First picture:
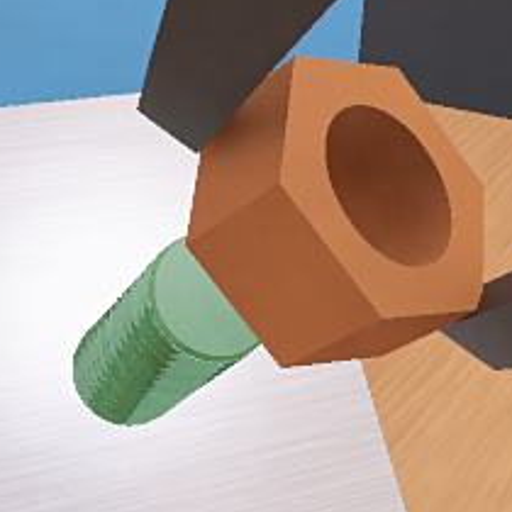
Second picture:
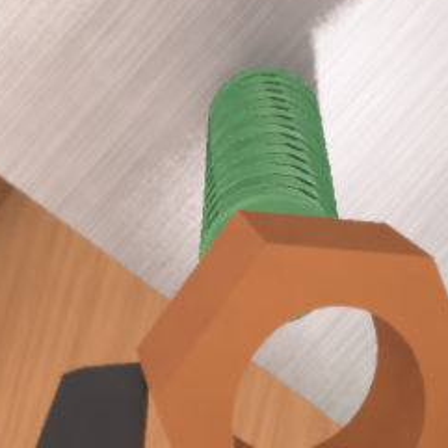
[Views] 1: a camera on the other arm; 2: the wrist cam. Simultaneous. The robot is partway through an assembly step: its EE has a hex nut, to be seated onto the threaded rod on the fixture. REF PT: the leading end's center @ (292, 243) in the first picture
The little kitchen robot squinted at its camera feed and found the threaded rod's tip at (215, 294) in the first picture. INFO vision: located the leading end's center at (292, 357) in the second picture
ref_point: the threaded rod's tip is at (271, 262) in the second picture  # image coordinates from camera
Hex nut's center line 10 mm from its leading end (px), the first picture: (363, 201)
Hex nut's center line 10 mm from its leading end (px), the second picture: (320, 396)
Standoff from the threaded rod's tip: 18 mm
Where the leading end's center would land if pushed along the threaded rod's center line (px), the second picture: (285, 254)
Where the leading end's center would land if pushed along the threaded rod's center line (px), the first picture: (229, 296)
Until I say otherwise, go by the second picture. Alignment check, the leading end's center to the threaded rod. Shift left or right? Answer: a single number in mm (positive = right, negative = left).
-2
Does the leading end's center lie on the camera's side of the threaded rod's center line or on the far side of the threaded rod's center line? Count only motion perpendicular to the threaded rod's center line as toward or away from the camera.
Camera's side
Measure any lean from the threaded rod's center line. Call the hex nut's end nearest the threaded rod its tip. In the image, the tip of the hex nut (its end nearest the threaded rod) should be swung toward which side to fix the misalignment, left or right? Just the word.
right
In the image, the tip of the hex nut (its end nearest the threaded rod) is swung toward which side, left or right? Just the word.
left
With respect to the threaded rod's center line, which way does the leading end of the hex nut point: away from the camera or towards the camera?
Away
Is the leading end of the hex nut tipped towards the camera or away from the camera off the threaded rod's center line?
Away
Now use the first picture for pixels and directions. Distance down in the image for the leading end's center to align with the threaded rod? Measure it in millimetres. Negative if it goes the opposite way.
0
